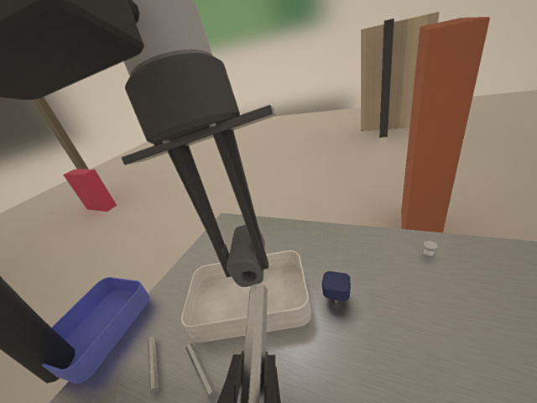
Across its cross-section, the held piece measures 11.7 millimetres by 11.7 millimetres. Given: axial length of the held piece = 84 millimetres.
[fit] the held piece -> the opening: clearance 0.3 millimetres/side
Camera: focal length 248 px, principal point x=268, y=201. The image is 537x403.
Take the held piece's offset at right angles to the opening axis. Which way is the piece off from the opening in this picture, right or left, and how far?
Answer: Right, 7.8 mm
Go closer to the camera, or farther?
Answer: Farther.
